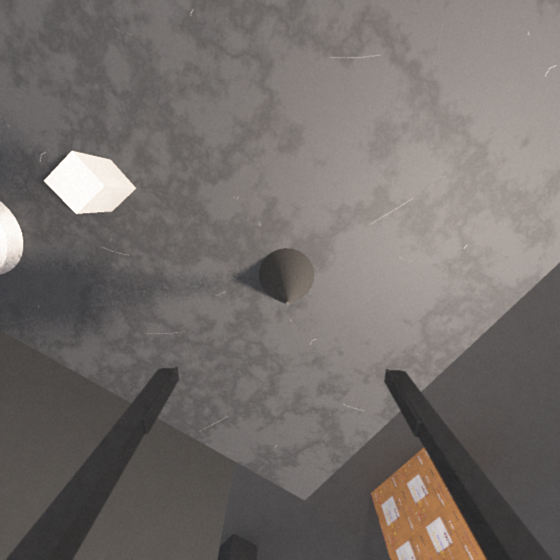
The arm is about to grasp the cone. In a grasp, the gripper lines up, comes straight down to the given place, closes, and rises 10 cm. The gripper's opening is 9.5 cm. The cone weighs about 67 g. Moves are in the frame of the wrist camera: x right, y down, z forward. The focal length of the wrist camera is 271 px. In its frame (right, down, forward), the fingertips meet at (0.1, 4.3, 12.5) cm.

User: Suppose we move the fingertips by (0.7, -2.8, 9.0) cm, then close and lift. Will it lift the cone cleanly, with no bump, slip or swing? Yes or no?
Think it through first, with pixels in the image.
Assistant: Open fingertips: (230, 299) and (350, 300)
Their height above the table: 7.4 cm
Way in: clear.
The fingers overlap it by 0.5 cm from their tips.
Width at the pads: 0.5 cm
Once gripped, the pads press on it about 20° from head-on.
Weight: about 67 g
Center of mass: (286, 281), 0.0 cm horizontally from the middle of where it's gripped
The pads can hold that.
Answer: Yes

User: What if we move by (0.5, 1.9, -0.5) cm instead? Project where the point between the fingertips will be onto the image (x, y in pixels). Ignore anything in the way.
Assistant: (292, 421)

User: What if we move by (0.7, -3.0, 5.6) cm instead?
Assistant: (291, 299)

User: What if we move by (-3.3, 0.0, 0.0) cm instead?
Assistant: (209, 374)

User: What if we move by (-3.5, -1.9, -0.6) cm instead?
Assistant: (202, 336)

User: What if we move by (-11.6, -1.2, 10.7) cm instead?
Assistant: (145, 317)

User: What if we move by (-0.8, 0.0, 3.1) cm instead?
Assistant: (267, 355)

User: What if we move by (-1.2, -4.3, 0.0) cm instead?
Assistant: (255, 280)

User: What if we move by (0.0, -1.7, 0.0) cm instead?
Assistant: (281, 336)
